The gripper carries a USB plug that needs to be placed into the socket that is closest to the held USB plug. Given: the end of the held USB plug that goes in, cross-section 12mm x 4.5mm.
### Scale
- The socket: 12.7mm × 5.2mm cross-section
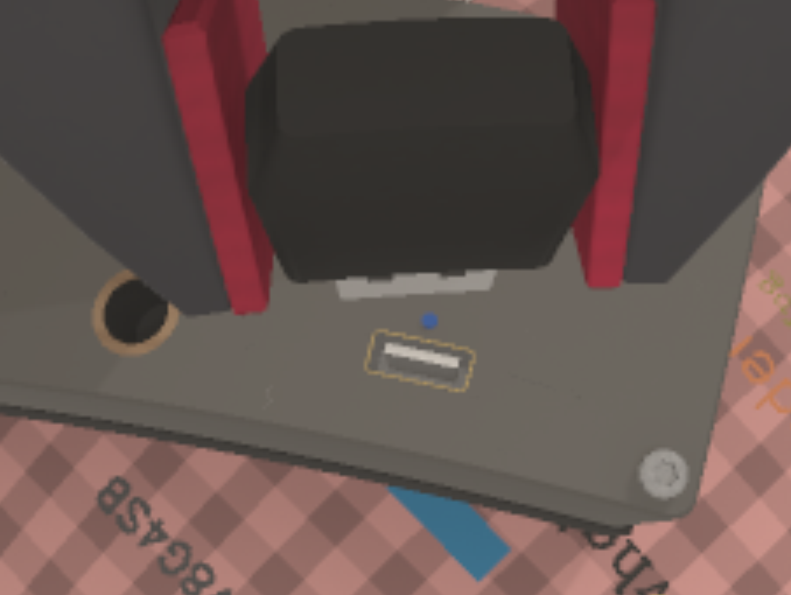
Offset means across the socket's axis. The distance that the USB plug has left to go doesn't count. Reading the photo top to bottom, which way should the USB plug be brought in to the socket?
Toward the top
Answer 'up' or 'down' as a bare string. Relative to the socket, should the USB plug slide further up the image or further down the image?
up
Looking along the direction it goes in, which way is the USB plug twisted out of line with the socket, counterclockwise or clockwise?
It's twisted 17° counterclockwise out of line.
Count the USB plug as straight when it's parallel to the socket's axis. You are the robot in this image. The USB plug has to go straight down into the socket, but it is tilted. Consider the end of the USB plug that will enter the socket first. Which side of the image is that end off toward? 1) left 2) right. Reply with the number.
1
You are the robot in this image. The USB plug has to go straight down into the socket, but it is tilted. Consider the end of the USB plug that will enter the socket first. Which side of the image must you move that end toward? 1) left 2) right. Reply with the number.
2
